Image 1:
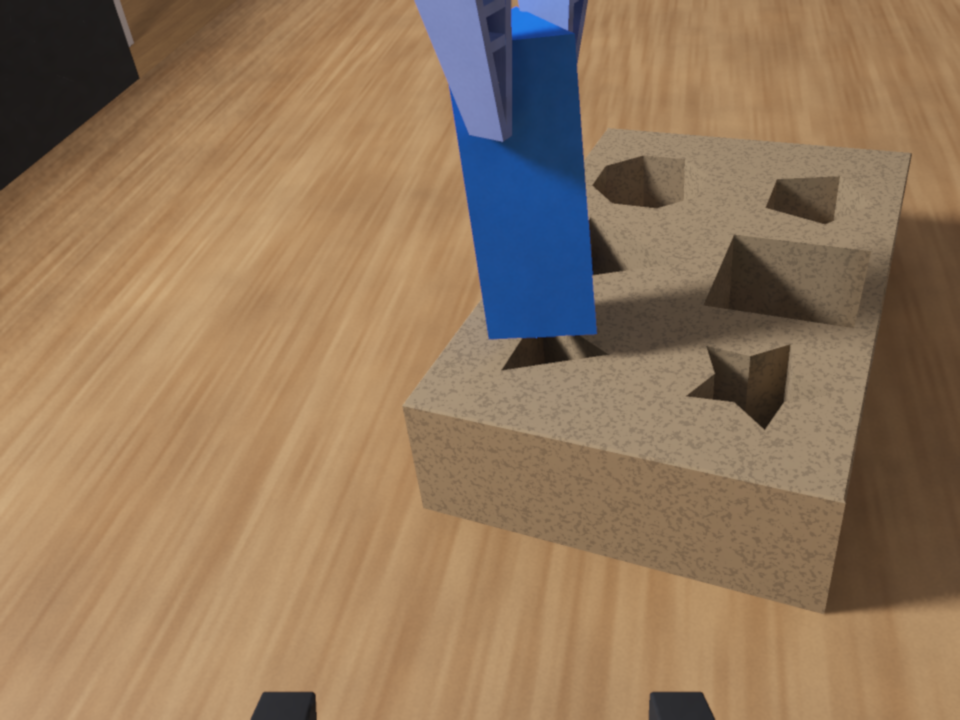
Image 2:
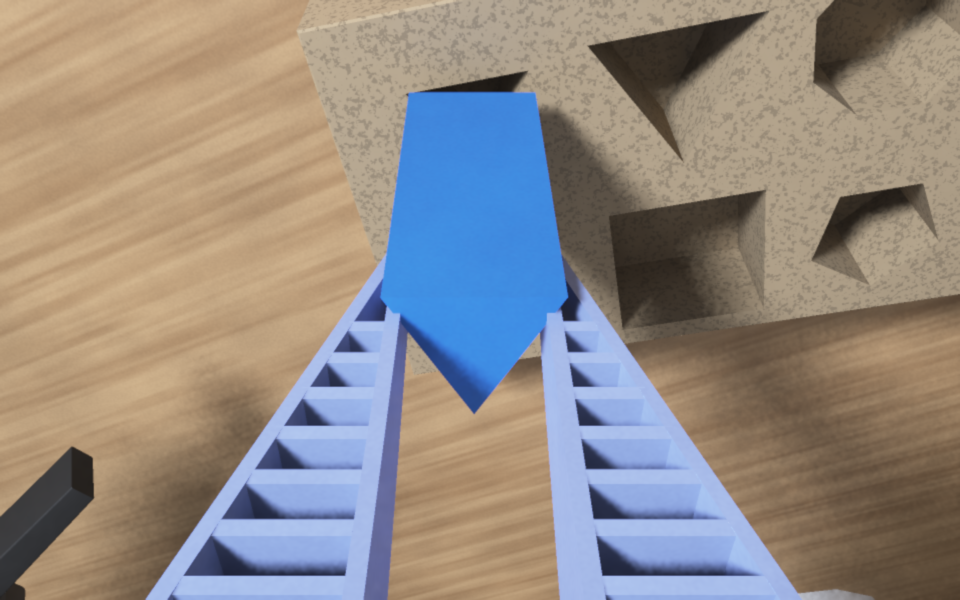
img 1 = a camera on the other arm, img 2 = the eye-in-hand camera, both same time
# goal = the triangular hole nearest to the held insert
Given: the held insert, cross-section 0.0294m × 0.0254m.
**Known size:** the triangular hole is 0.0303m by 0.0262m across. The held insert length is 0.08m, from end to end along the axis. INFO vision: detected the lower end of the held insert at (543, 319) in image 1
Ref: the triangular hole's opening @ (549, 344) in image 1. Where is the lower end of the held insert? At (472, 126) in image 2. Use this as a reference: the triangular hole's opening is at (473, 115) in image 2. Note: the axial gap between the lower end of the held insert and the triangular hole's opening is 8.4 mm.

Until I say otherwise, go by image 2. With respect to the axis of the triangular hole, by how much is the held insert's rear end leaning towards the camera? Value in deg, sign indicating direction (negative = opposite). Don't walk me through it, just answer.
2
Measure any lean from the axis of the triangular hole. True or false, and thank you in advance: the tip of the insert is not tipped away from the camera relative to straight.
False
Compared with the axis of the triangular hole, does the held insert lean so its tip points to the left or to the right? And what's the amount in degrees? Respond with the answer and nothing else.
0 deg
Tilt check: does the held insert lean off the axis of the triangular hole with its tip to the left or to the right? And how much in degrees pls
0 deg
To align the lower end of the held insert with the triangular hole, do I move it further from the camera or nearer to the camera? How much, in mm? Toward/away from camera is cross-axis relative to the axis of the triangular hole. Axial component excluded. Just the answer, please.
1.3 mm further
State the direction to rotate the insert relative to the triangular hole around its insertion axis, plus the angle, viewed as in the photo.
counterclockwise, 11°
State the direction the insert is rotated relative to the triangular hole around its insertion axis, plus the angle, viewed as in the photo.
clockwise, 11°
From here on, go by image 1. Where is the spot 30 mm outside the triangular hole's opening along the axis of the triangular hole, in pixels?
(543, 253)
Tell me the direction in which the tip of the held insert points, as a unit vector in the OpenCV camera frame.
[0.13, 0.80, 0.59]
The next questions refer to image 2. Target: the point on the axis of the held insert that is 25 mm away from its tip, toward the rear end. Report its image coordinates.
(472, 176)
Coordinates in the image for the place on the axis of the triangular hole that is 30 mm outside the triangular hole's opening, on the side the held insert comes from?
(473, 177)
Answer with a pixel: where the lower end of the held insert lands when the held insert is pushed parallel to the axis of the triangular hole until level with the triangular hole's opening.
(472, 110)
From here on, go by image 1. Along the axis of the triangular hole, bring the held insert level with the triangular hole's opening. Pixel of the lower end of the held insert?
(545, 343)
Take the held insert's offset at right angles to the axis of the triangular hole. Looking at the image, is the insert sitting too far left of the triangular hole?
Yes
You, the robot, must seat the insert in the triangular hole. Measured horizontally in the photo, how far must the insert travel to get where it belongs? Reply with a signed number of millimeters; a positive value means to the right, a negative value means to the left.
+1.2 mm
